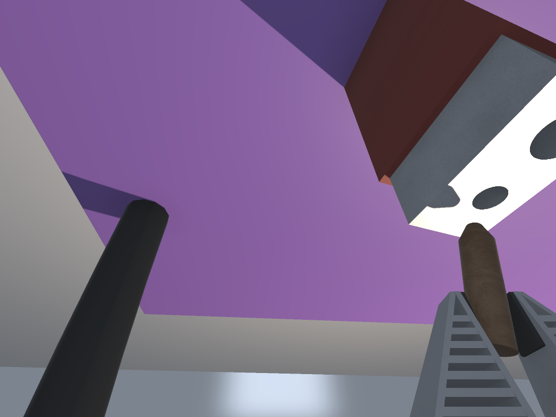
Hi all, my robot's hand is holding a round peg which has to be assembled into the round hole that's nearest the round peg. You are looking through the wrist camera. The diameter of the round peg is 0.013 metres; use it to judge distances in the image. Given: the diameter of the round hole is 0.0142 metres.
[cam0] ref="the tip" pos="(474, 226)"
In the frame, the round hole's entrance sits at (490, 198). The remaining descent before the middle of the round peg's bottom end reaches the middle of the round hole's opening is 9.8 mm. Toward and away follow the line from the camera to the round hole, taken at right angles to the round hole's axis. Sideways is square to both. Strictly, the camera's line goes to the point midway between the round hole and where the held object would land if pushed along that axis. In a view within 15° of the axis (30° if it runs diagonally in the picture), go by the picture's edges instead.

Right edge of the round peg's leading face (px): (482, 224)
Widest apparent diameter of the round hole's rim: 38 px
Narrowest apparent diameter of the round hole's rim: 19 px
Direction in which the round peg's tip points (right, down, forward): [0.26, -0.77, 0.58]
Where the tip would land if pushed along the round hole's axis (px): (464, 210)
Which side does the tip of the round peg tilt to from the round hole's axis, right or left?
Right
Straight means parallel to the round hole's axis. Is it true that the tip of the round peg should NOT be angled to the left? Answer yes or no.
no
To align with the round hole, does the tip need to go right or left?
Right
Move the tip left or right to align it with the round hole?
Right
